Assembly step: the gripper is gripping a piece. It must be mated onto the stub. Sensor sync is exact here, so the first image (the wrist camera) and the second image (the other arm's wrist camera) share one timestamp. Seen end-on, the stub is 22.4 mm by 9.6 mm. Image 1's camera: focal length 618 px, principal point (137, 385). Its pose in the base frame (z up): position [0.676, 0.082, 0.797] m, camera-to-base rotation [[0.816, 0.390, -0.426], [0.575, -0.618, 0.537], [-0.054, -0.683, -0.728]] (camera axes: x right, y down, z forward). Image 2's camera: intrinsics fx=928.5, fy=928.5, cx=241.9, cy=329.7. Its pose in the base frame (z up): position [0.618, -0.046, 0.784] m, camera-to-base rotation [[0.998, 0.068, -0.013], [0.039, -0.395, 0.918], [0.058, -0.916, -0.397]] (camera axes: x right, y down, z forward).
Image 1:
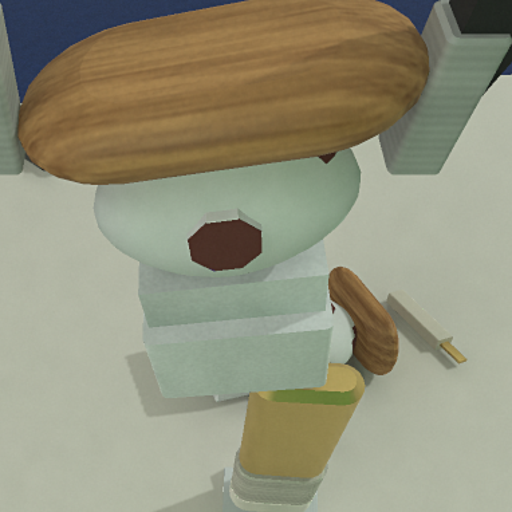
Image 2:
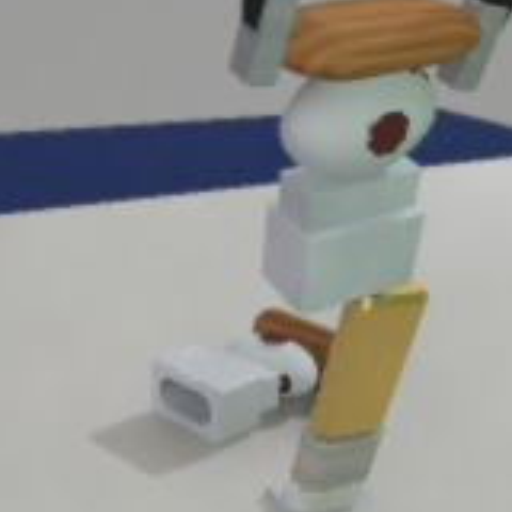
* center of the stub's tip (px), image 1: (309, 377)
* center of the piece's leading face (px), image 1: (239, 352)
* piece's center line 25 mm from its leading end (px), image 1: (231, 273)
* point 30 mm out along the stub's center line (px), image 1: (340, 286)
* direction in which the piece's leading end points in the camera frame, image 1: [0.20, 0.48, 0.85]
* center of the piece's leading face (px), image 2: (336, 277)
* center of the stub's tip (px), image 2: (390, 288)
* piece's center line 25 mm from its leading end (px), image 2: (349, 187)
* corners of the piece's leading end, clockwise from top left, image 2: (259, 272), (367, 242), (413, 282), (300, 317)
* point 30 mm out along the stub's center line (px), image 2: (426, 180)
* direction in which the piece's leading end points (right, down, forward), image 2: [-0.06, 0.77, 0.63]
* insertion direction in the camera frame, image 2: [-0.17, 0.78, 0.60]
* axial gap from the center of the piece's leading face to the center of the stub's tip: 2.1 mm
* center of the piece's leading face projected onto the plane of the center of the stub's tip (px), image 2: (334, 284)
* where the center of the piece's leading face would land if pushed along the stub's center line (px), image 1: (239, 357)
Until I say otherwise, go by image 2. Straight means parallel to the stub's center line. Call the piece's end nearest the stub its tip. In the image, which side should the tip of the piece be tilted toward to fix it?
Left
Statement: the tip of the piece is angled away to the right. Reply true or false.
true
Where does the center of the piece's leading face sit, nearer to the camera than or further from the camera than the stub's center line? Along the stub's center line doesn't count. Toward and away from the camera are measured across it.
nearer
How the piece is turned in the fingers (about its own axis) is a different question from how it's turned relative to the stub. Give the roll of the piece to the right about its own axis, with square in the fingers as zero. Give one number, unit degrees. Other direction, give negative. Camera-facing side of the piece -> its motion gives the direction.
-1
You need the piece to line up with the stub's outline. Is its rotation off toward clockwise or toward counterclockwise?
It's off toward counterclockwise.
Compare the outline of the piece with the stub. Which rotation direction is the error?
Counterclockwise
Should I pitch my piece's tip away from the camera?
No.
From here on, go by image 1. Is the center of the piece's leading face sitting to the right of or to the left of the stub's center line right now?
left
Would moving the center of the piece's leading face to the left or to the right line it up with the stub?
right
